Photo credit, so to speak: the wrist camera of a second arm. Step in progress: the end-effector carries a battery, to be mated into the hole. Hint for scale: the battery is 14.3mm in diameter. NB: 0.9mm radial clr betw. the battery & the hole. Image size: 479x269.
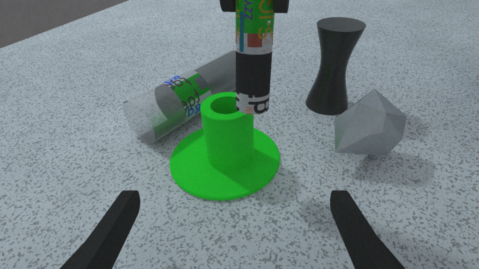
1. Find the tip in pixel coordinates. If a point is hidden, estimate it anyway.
[252, 108]
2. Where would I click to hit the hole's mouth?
[226, 104]
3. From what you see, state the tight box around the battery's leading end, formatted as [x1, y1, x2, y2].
[235, 101, 268, 115]
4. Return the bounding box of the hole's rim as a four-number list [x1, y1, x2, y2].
[210, 96, 243, 114]
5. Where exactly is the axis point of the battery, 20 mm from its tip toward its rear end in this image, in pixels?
[253, 62]
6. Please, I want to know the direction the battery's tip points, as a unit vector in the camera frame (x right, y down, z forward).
[-0.01, 0.86, 0.51]
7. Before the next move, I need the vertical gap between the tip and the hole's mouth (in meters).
0.0066
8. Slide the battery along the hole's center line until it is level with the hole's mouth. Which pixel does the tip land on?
[252, 120]
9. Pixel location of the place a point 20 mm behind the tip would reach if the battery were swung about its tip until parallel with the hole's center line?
[251, 64]
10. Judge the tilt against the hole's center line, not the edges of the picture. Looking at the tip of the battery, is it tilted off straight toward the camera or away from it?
Toward
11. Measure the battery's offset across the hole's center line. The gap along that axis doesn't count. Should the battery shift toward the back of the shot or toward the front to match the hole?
Toward the back
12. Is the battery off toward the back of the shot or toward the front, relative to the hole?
Toward the front
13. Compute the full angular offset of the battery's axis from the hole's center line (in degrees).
9
